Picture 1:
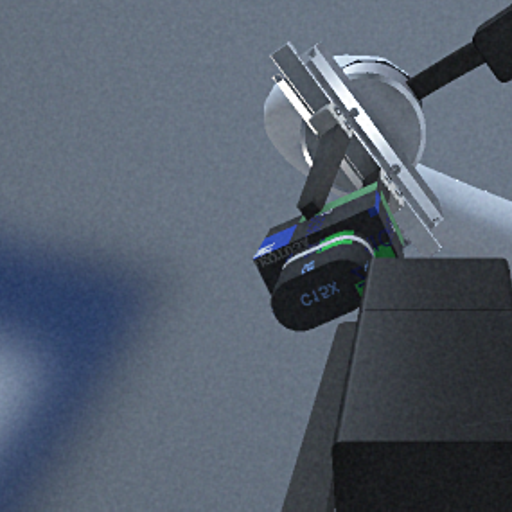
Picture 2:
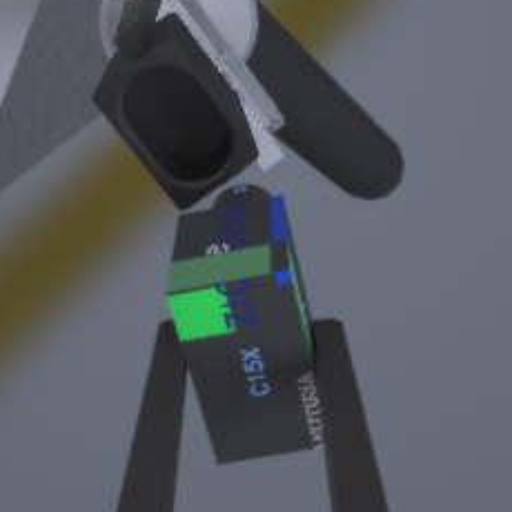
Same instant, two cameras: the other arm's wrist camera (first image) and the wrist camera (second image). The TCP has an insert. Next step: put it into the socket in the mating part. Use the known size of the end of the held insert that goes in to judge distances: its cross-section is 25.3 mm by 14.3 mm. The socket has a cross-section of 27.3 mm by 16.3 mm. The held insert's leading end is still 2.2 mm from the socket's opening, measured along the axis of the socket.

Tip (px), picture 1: (321, 295)
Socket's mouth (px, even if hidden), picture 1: (438, 297)
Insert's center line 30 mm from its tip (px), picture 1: (334, 244)
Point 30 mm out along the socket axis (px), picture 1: (438, 228)
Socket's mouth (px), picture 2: (177, 126)
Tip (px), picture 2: (250, 233)
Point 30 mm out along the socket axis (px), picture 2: (176, 175)
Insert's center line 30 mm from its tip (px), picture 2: (251, 333)
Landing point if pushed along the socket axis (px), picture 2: (249, 229)
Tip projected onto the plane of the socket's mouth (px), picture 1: (319, 301)
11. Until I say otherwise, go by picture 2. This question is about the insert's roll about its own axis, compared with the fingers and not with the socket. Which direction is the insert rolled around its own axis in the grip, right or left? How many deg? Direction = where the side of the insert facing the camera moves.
Left, 12°
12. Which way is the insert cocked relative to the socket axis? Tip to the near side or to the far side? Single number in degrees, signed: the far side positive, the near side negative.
-8
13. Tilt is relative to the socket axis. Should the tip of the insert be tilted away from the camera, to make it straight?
Yes
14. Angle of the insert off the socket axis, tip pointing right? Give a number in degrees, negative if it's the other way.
+6
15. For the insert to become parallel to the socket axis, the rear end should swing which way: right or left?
Right
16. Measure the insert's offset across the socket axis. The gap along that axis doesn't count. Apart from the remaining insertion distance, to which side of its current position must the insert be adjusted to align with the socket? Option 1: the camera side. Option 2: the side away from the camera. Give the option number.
1
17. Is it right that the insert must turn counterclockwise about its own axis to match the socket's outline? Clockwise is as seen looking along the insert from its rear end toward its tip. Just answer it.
Yes
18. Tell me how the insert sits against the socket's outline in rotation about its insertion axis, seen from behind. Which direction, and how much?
Clockwise, 23 degrees
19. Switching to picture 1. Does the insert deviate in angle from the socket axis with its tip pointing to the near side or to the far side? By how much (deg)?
Near side, 10°
